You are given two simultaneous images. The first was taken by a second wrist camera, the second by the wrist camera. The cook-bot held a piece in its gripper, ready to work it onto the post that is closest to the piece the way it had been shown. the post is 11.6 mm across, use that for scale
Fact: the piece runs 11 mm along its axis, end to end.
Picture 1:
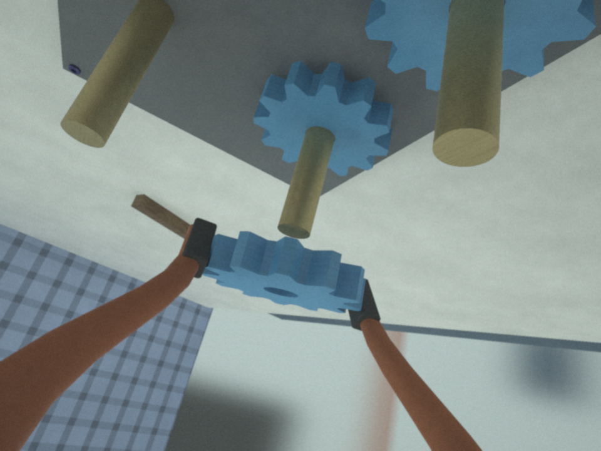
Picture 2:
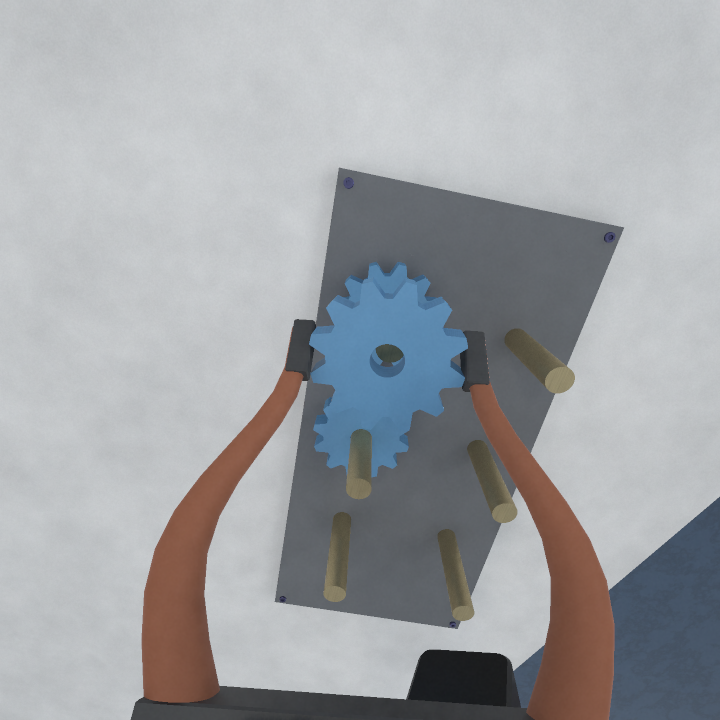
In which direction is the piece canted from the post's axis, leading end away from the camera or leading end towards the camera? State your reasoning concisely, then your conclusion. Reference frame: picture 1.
If it were straight, the piece would be seen about 73° from end-on
It's seen about 75° from end-on
Its tail end leans 75 - 73 = 2° away from the camera, so its leading end points towards the camera
=> Towards
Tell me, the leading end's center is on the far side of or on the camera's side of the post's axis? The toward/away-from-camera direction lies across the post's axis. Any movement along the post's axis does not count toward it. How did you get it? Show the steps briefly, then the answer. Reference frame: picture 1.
Picture 1: leading end at (288, 262), post at (293, 231)
Picture 2: leading end at (387, 351), post at (390, 348)
Let g be the gap along the axis, d the offset away from picture 1's camera, and s the offset to the right in picture 1
s ≈ 0.9 mm
In picture 1 it looks 10.6 mm out along the axis: 0.93 g + 0.38 d = 10.6
In picture 2 it looks 0.8 mm out along the axis: 0.34 g - 0.94 d + 0.08 s = 0.8
Solving: g = 10.2 mm, d = 2.9 mm
=> Far side
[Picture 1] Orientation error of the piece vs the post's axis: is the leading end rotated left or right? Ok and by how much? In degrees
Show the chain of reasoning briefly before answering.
Leading end at (288, 262)
10 mm back along its center line: (281, 290)
If it were straight, that would be at (280, 290)
The difference has a component of 1.1 px right
At about 3.02 px/mm, that's 1.1 / 3.02 = 0.4 mm
Its tail end leans asin(0.4 / 10) = 2° that way, so its leading end points left
=> Left, 2 degrees
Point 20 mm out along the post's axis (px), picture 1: (278, 286)
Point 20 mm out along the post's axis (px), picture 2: (393, 368)
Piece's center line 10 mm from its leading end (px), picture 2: (387, 360)
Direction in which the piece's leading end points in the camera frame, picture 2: [0.06, -0.33, 0.94]
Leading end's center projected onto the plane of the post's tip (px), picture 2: (386, 342)
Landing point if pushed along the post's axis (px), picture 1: (295, 235)
